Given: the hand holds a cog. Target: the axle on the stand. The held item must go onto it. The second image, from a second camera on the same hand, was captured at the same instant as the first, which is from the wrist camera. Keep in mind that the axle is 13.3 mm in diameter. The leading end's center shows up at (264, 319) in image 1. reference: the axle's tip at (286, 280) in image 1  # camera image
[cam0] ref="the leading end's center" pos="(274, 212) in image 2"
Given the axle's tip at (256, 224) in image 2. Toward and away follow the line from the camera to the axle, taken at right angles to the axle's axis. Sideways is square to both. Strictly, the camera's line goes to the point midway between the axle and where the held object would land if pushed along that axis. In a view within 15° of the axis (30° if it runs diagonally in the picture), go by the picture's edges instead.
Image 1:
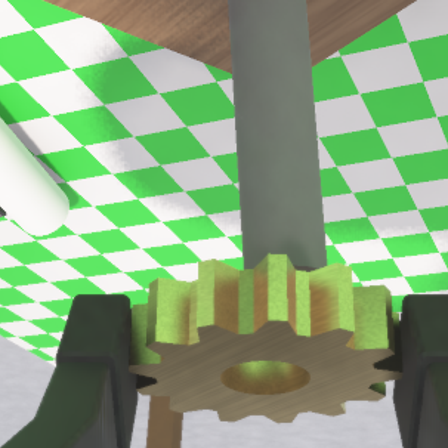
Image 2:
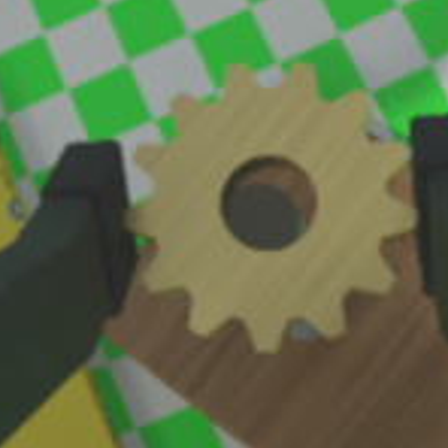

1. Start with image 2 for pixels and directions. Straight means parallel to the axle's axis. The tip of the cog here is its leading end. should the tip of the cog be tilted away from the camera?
no

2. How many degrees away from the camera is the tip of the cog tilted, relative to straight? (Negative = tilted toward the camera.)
10°

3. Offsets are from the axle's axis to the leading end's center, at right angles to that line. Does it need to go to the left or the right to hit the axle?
left

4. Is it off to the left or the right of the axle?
right

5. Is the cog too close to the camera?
Yes.

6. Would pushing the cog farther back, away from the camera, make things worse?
No
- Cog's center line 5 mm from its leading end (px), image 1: (265, 348)
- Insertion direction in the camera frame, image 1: [-0.06, -0.97, 0.25]
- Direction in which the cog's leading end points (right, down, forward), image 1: [0.00, -0.92, 0.40]
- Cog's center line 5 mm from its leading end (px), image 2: (271, 208)
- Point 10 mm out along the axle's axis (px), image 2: (244, 205)
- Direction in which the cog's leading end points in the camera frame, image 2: [0.16, 0.33, 0.93]
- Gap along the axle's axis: 6.3 mm
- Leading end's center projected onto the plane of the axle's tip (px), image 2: (280, 224)
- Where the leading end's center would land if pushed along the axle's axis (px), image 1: (262, 280)
